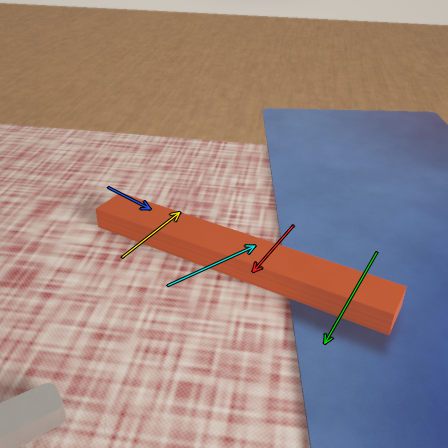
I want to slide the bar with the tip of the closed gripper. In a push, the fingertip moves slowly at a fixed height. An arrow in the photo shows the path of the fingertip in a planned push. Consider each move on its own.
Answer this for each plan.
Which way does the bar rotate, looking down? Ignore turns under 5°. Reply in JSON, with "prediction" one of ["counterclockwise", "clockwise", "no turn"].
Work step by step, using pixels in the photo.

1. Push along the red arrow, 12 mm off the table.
Center of mass: (235, 253)
Path: (293, 225) to (253, 271)
Looking along the push, its line passes 22 mm left of the center of mass.
Pushing on the left turns it clockwise.
Answer: {"prediction": "clockwise"}

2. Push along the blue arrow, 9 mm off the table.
Center of mass: (235, 253)
Path: (108, 187) to (149, 208)
The line of the push goes through the center of mass.
That leaves almost no lever to turn it.
Answer: {"prediction": "no turn"}
